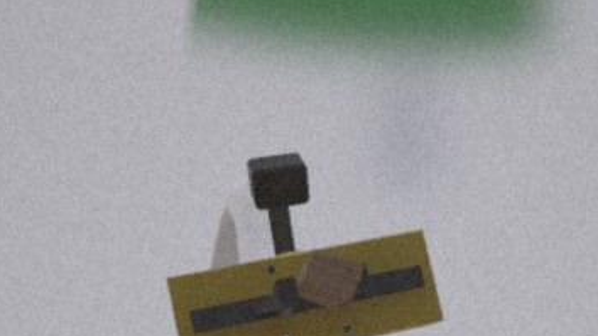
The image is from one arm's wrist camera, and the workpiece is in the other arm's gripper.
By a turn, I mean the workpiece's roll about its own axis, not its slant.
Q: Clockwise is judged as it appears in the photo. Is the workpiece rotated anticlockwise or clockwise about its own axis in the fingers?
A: Clockwise
